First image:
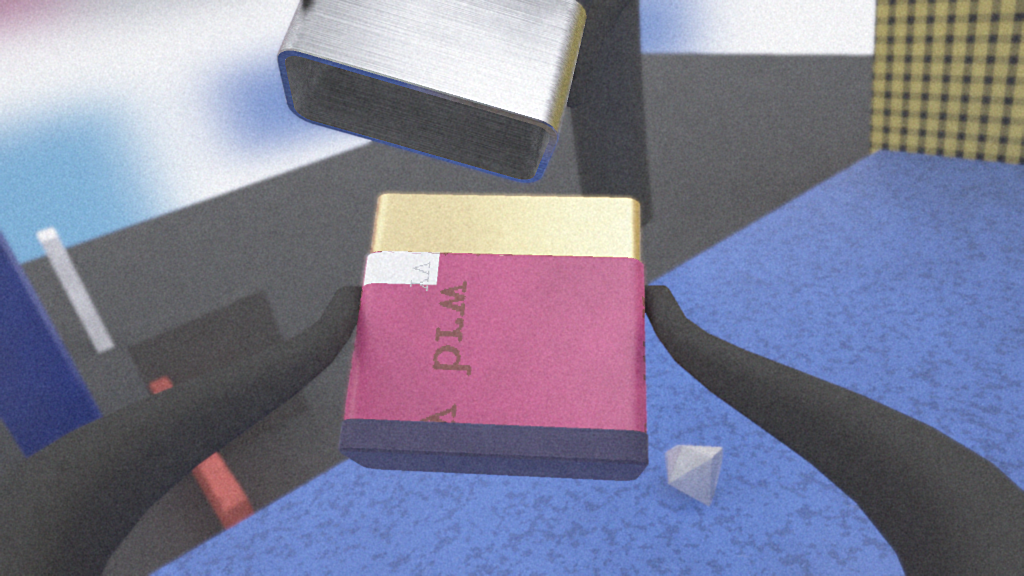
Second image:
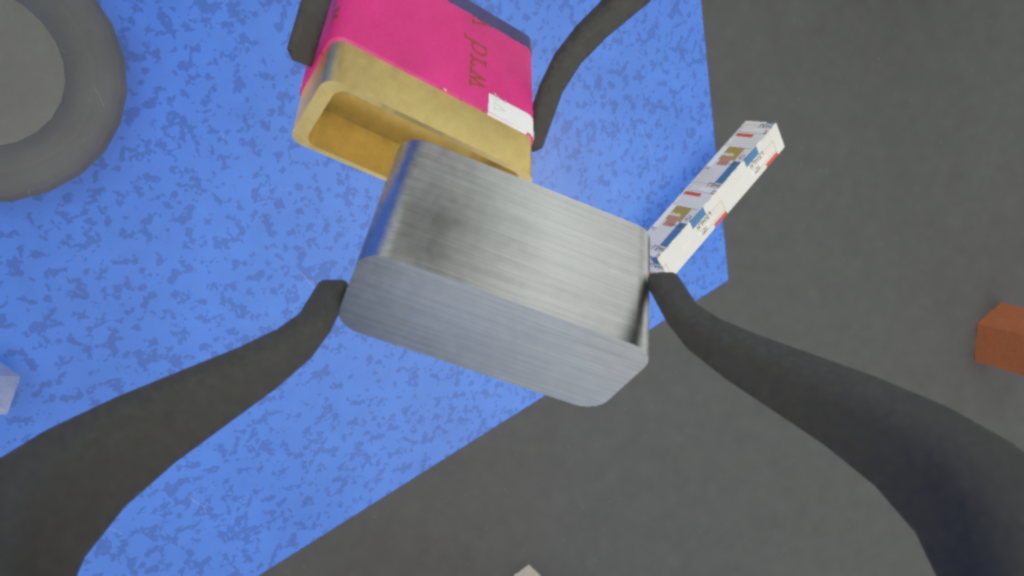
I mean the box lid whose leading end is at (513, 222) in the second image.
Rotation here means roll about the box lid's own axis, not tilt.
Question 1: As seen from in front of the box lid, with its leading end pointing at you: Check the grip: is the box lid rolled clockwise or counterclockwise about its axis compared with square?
Counterclockwise

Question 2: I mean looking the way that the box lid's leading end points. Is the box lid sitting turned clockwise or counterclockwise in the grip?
Clockwise

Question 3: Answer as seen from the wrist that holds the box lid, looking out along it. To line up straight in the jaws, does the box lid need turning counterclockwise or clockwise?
Counterclockwise

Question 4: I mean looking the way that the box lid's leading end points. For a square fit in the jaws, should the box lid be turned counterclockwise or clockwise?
Counterclockwise
